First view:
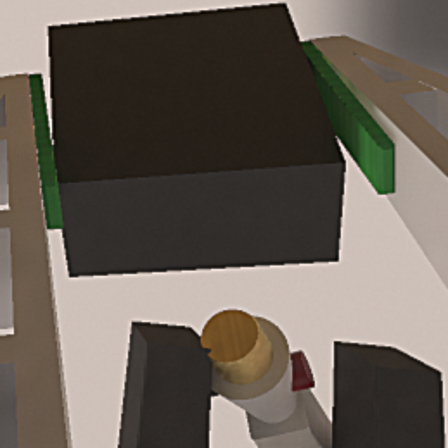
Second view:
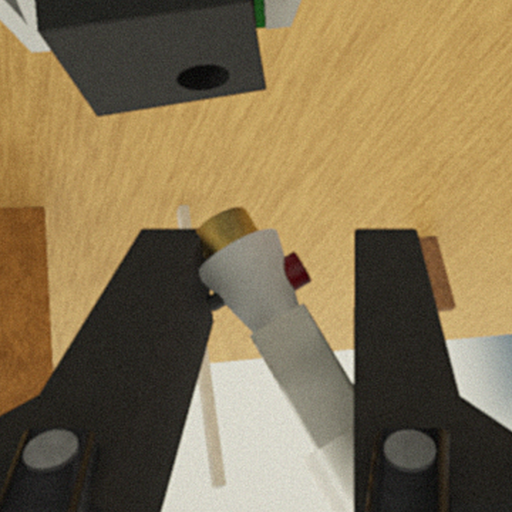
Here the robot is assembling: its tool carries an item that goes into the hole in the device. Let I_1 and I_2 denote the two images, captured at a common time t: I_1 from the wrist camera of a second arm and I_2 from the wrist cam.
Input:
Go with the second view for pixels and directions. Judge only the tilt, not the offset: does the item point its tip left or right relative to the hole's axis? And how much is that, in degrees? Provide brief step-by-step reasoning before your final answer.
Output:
Tip at [219, 222]
30 mm back along its center line: [325, 403]
If it were straight, that would be at [251, 432]
The difference has a component of 77.6 px right
At about 7.42 px/mm, that's 77.6 / 7.42 = 10.5 mm
Its tail end leans asin(10.5 / 30) = 20° that way, so its tip points left
Answer: left, 20°
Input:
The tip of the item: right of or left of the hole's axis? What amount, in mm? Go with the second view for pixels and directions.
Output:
left, 0.9 mm
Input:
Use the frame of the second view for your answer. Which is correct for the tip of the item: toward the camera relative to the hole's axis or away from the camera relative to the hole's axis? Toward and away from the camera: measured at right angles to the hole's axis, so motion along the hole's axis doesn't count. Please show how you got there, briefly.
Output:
The second view: tip at [219, 222], hole at [203, 77]
The first view: tip at [229, 335], hole at [216, 145]
Let g be the gap along the axis, d the offset away from the second view's camera, and s the offset to the right in the second view
s ≈ -0.9 mm
In the second view it looks 20.7 mm out along the axis: 0.88 g + 0.48 d = 20.7
In the first view it looks 26.1 mm out along the axis: 0.71 g - 0.69 d - 0.16 s = 26.1
Solving: g = 28.2 mm, d = -8.6 mm
Answer: toward
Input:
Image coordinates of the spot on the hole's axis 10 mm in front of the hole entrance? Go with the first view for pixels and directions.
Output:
[217, 198]
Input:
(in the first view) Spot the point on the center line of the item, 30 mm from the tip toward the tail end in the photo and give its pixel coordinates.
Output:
[301, 442]
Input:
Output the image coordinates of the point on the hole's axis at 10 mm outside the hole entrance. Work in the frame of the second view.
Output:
[211, 132]
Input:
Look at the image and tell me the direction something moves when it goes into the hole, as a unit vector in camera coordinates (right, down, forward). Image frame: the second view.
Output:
[-0.19, -0.94, 0.27]
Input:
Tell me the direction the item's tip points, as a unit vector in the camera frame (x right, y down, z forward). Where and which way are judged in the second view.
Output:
[-0.52, -0.82, 0.21]
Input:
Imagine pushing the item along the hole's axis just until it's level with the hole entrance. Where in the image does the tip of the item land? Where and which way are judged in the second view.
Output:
[193, 51]
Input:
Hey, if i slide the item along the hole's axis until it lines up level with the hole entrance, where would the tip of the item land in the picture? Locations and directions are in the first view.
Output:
[226, 195]
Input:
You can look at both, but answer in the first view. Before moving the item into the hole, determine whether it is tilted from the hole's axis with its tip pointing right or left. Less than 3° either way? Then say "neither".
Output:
left
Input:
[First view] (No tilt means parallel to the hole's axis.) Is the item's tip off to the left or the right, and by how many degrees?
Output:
The left, 20°
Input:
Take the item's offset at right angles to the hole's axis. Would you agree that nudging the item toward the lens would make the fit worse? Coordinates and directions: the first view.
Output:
Yes
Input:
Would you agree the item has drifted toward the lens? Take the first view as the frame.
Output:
Yes
